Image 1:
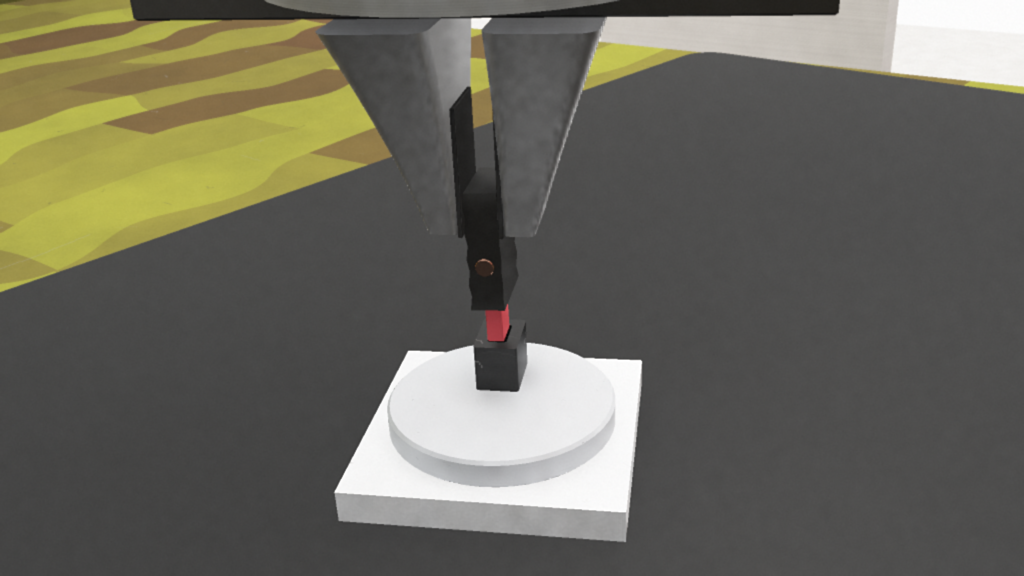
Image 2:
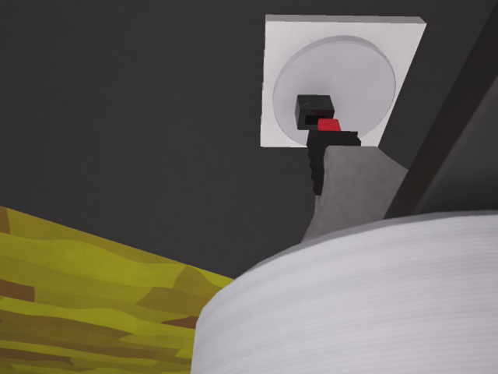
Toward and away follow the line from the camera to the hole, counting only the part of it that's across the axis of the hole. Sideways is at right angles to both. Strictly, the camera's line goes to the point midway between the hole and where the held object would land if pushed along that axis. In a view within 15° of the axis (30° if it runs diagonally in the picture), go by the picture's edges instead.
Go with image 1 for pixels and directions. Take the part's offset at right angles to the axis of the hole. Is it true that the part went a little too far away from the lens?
No
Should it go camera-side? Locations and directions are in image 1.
No.
